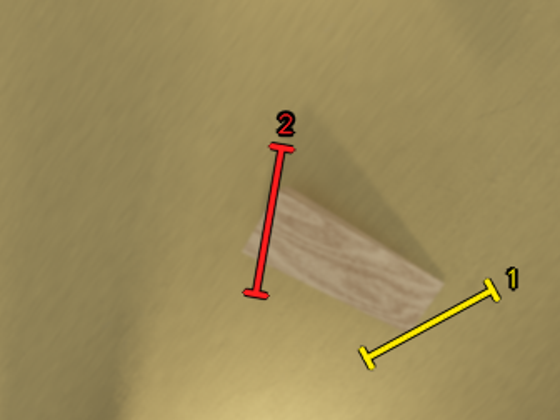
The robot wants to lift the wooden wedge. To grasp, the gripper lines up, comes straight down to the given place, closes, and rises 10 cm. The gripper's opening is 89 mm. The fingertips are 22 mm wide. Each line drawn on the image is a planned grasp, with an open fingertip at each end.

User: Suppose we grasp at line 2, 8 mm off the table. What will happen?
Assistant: It's held firmly, and lifts cleanly.
